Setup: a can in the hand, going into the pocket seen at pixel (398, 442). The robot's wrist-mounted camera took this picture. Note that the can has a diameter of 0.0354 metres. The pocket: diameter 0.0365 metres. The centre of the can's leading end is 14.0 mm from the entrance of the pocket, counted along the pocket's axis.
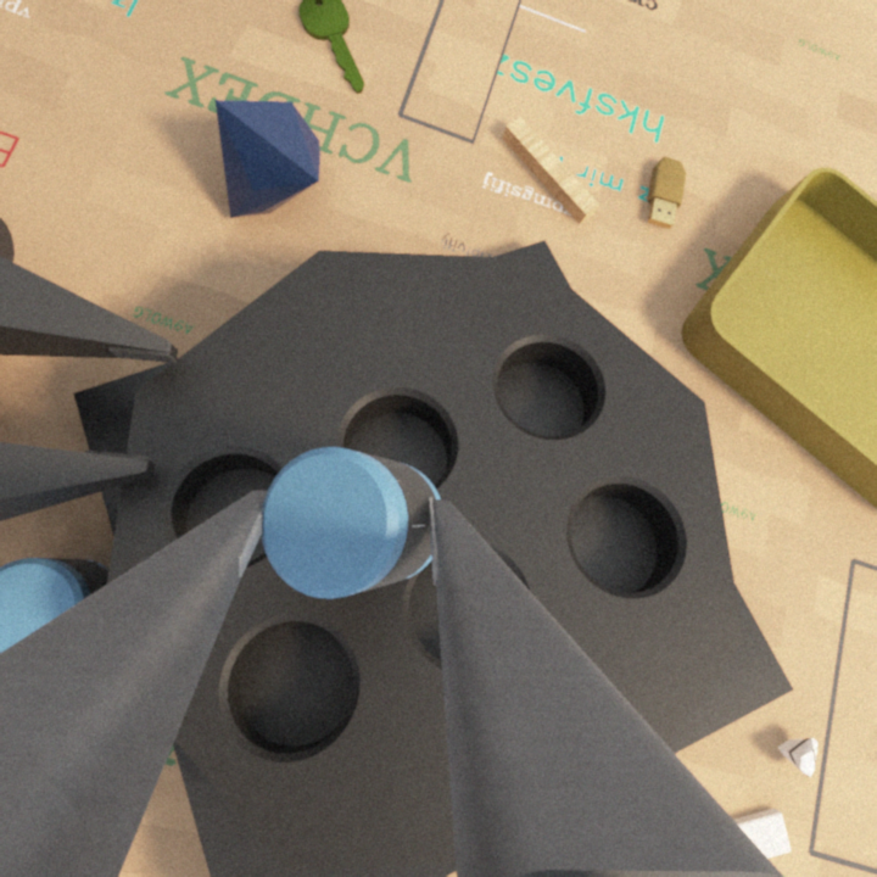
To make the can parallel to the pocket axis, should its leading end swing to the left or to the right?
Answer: left
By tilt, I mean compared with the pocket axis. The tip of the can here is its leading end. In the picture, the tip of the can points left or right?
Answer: right
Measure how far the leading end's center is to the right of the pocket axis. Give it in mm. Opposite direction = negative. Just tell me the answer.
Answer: -2.6
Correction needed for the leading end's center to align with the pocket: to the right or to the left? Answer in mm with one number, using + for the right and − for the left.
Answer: 2.6
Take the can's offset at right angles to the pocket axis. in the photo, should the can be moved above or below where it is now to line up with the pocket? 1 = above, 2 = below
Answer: 1
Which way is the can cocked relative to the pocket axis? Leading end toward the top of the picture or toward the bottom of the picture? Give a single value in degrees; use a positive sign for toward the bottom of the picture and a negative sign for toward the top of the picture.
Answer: -11.5
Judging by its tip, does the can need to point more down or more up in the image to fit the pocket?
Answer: down
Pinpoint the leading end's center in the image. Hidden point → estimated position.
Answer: (388, 521)
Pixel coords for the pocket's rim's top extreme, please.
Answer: (399, 392)
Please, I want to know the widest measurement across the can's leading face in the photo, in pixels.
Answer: 106 px
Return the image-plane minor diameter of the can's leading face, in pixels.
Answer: 98 px
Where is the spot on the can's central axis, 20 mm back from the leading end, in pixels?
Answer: (363, 521)
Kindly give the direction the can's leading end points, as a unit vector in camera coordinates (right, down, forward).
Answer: [0.27, 0.12, 0.96]
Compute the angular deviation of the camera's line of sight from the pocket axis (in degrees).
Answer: 18.7°
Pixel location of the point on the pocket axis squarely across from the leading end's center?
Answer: (399, 428)
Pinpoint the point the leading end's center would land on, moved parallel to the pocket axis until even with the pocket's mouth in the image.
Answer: (388, 530)
